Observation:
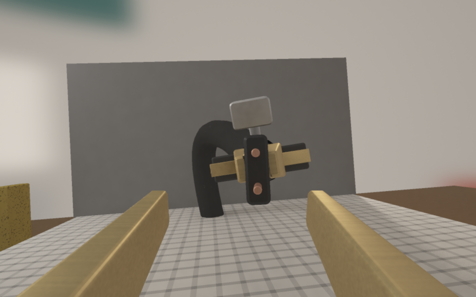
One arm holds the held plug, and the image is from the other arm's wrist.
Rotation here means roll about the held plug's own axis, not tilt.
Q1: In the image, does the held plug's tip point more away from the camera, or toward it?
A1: Toward
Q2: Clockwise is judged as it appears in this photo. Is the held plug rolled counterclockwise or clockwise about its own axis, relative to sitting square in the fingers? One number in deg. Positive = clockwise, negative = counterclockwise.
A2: 6
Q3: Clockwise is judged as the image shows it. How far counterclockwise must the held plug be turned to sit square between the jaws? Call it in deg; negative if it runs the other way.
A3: 6
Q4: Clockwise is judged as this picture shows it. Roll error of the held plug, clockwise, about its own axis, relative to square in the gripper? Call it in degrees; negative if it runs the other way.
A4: 6
